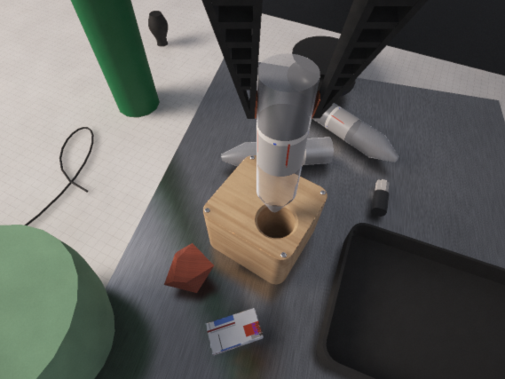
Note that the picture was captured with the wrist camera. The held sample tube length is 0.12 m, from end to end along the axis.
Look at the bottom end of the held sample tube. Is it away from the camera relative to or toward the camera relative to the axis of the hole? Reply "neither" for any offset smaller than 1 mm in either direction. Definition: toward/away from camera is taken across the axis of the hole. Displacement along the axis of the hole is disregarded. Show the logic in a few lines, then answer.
Tip at (274, 208), hole at (276, 220)
Gap along the axis ≈ 7.5 mm
Pushed straight in, it lands at (273, 213)
Its miss has a component of 6.2 px away from the camera
Scale that way ≈ 1.07 px/mm
Offset = 6.2 / 1.07 = 5.8 mm
Answer: away
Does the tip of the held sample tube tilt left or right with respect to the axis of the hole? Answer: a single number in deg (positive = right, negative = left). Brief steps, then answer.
Tip at (274, 208)
50 mm back along its center line: (278, 168)
If it were straight, that would be at (280, 167)
The difference has a component of 1.8 px left
At about 1.54 px/mm, that's 1.8 / 1.54 = 1.2 mm
Its upper end leans asin(1.2 / 50) = 1° that way, so its tip points right
Answer: 1
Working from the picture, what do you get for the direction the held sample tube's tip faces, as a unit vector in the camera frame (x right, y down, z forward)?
[0.01, 0.54, 0.84]
